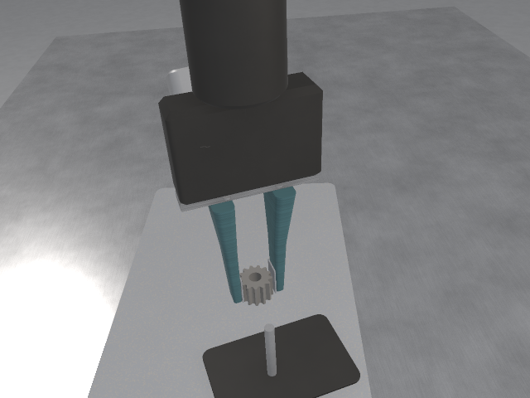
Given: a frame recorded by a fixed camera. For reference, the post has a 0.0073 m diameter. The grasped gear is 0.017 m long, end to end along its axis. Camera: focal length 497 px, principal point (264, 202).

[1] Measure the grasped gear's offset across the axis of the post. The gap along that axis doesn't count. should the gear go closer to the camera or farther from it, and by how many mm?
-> closer to the camera, 30 mm

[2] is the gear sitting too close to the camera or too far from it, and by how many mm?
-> too far from the camera, 30 mm

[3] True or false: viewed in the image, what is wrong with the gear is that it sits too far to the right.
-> False

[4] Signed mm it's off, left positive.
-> 7 mm

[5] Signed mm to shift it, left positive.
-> -7 mm
